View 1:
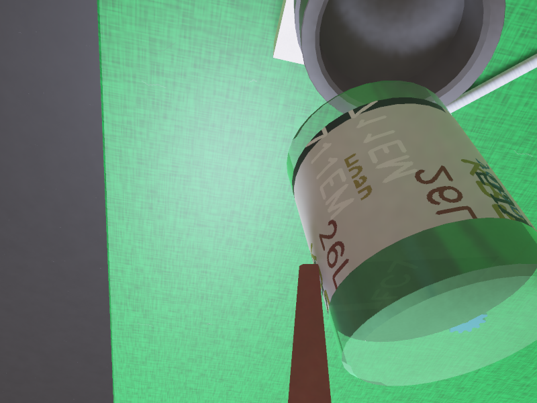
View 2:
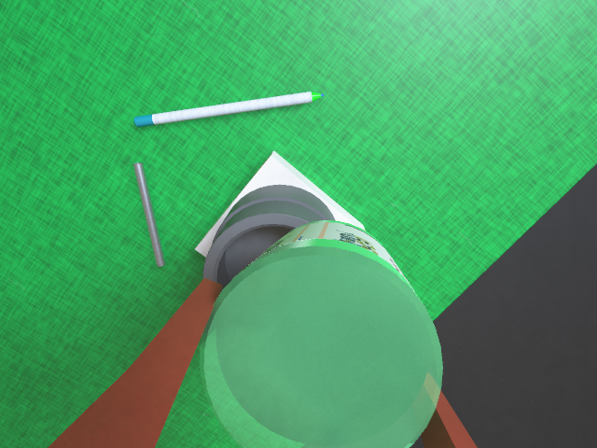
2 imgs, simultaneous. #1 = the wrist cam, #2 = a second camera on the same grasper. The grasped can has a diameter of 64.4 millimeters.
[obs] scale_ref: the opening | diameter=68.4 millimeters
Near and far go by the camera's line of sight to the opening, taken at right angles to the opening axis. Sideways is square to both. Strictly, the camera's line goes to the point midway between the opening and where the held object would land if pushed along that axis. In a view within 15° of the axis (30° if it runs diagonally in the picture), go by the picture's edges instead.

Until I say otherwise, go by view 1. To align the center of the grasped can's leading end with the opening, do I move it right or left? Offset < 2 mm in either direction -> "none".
right
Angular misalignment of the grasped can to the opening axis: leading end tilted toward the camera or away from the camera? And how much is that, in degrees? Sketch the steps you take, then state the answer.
Leading end at (366, 149)
50 mm back along its center line: (415, 251)
If it were straight, that would be at (389, 237)
The difference has a component of 25.3 px away from the camera
At about 2.29 px/mm, that's 25.3 / 2.29 = 11.0 mm
Its tail end leans asin(11.0 / 50) = 13° that way, so its leading end points toward the camera
=> toward, 13 degrees
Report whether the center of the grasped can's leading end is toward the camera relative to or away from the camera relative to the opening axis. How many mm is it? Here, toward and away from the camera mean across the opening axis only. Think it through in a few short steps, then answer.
View 1: leading end at (366, 149), opening at (400, 36)
View 2: leading end at (328, 288), opening at (274, 282)
Let g be the gap along the axis, d the offset away from view 1's camera, and s the offset to the right in view 1
s ≈ -28.6 mm
In view 1 it looks 29.1 mm out along the axis: 0.39 g + 0.91 d + 0.16 s = 29.1
In view 2 it looks -0.8 mm out along the axis: 0.46 g - 0.88 d + 0.15 s = -0.8
Solving: g = 43.1 mm, d = 18.5 mm
=> away, 18.5 mm
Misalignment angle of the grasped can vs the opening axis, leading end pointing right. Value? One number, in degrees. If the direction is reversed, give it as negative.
-6
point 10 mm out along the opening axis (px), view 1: (405, 44)
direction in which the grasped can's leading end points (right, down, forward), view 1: [-0.17, -0.72, 0.67]
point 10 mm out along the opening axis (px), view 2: (273, 290)
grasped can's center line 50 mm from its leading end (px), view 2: (322, 327)
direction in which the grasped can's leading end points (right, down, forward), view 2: [0.10, -0.09, 0.99]
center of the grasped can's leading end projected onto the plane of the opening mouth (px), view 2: (323, 253)
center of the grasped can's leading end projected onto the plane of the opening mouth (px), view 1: (353, 100)
